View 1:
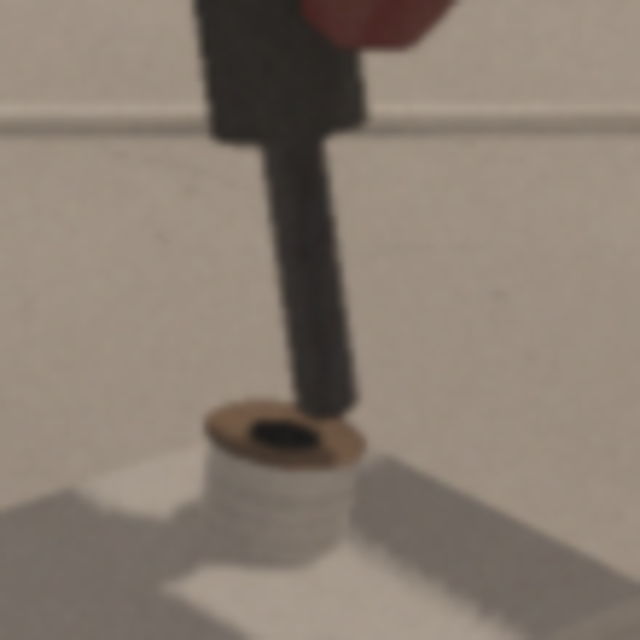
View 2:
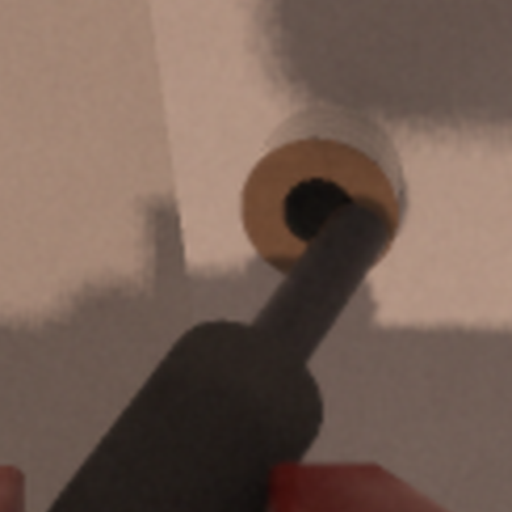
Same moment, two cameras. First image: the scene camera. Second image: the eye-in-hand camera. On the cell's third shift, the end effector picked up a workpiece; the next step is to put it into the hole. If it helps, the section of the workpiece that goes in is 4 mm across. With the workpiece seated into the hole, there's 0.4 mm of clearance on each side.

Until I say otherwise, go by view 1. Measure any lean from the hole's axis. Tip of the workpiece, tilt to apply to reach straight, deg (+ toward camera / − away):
-5.5°
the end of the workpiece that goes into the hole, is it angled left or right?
right
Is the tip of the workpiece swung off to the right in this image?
Yes.
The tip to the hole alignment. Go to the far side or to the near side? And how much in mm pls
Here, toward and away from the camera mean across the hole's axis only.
Far side, 1.8 mm
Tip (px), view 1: (328, 413)
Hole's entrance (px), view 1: (284, 435)
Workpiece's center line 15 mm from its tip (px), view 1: (296, 175)
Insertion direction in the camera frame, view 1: [-0.17, 0.91, 0.38]
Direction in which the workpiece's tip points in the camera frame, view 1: [0.10, 0.95, 0.30]
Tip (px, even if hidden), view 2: (361, 226)
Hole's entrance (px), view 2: (319, 212)
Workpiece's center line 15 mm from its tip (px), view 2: (265, 362)
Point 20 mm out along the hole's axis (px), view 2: (273, 367)
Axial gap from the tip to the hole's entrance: 2.7 mm
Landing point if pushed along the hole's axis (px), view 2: (365, 208)
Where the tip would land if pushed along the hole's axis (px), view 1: (322, 453)
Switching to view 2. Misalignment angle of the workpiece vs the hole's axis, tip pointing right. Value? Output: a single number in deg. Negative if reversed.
+12.7
